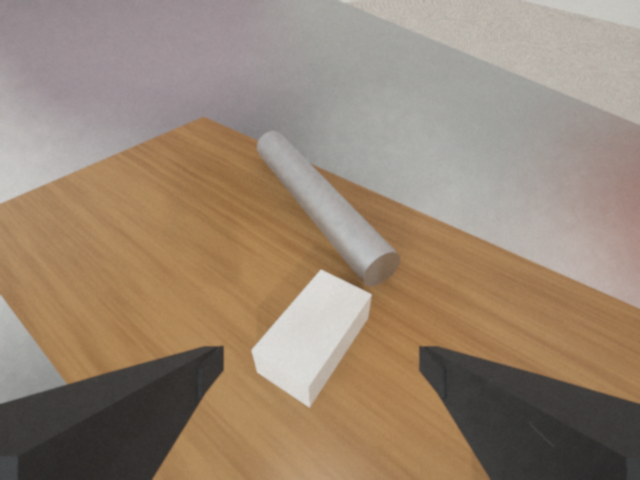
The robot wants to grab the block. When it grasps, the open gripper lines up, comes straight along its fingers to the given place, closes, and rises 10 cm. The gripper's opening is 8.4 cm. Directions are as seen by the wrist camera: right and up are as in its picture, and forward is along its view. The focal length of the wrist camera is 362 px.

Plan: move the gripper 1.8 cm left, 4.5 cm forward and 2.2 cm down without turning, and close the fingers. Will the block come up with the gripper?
No
